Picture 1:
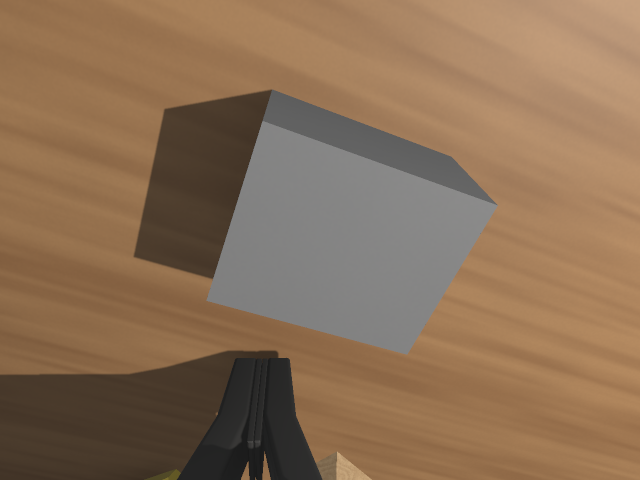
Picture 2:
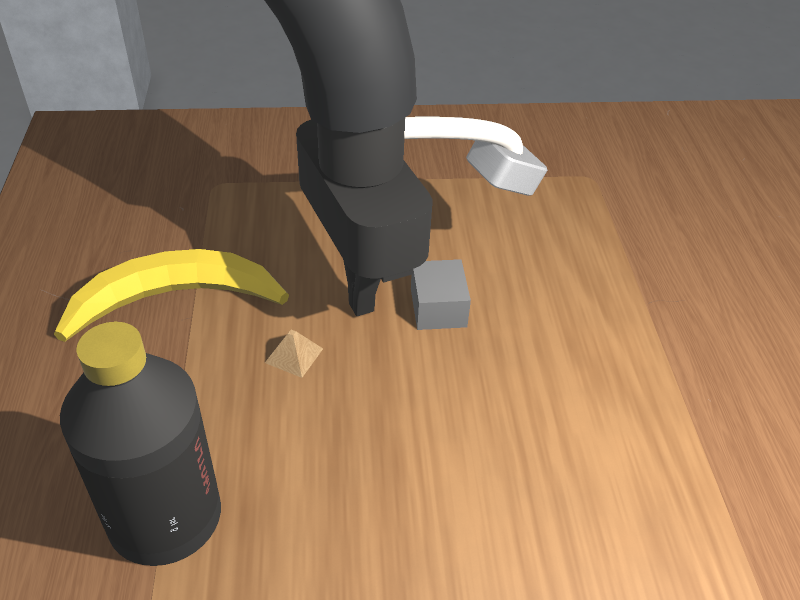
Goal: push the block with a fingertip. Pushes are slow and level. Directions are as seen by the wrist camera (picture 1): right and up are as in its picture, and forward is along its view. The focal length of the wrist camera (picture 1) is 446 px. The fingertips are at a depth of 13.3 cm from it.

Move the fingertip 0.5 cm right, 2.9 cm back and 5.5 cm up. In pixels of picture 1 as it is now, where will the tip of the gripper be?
[267, 179]

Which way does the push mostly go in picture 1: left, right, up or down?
up

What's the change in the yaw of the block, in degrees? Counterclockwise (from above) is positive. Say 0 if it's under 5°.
-34

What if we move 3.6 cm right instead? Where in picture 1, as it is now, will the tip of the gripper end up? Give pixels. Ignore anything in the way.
[385, 377]
